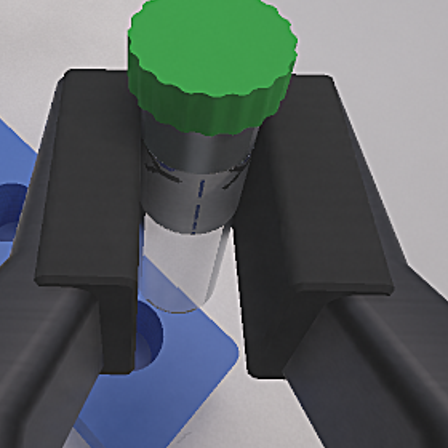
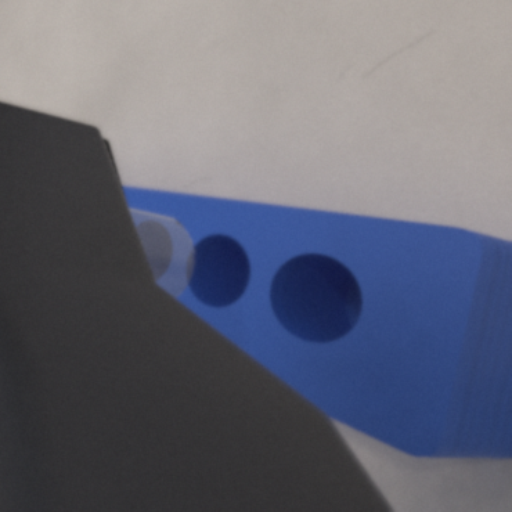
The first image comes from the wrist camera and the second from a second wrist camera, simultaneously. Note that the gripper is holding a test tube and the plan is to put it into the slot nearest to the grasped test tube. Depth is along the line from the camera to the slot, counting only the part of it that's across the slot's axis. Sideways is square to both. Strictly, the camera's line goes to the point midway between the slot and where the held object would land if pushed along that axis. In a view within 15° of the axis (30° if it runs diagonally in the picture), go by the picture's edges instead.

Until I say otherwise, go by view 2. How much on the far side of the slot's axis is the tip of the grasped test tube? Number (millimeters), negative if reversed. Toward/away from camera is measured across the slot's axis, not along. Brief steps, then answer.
View 2: tip at (165, 261), slot at (312, 297)
View 1: tip at (175, 277), slot at (127, 333)
Let g be the gap along the axis, d the offset away from view 2's camera, and s the offset downward in view 2
s ≈ -1.7 mm
In view 2 it looks 17.5 mm out along the axis: 0.54 g + 0.84 d + 0.01 s = 17.5
In view 1 it looks 4.7 mm across the axis (right is positive): -0.93 d - 0.36 s = 4.7
Solving: g = 39.3 mm, d = -4.4 mm
=> -4.4
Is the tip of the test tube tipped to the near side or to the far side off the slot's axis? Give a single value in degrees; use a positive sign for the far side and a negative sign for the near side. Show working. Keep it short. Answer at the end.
Tip at (165, 261)
10 mm back along its center line: (104, 249)
If it were straight, that would be at (110, 252)
The difference has a component of 6.1 px to the far side
At about 4.82 px/mm, that's 6.1 / 4.82 = 1.3 mm
Its back end leans asin(1.3 / 10) = 7° that way, so its tip points to the near side
=> -7
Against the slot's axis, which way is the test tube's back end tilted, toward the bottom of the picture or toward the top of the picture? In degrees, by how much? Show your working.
Tip at (165, 261)
10 mm back along its center line: (104, 249)
If it were straight, that would be at (110, 252)
The difference has a component of 2.3 px toward the top of the picture
At about 7.11 px/mm, that's 2.3 / 7.11 = 0.3 mm
Its back end leans asin(0.3 / 10) = 2° that way, so its tip points toward the bottom of the picture
=> up, 2°
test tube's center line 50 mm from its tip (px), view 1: (211, 41)
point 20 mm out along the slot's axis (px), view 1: (136, 305)
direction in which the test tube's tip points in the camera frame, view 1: [-0.01, 0.65, 0.76]
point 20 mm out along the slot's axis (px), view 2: (231, 283)
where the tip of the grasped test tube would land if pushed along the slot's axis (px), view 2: (340, 291)
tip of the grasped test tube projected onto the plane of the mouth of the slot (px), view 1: (148, 340)
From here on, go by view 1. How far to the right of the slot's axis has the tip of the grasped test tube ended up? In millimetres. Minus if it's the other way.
4.7
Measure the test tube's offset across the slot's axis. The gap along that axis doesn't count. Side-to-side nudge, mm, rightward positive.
-4.7 mm
